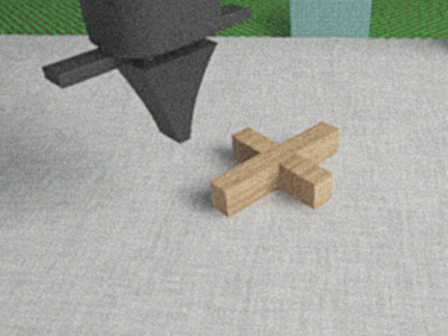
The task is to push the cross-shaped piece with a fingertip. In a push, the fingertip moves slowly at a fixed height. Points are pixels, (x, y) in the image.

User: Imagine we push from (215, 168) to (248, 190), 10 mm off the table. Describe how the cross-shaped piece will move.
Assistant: It slides, and turns counterclockwise by about 25° (seen from above).
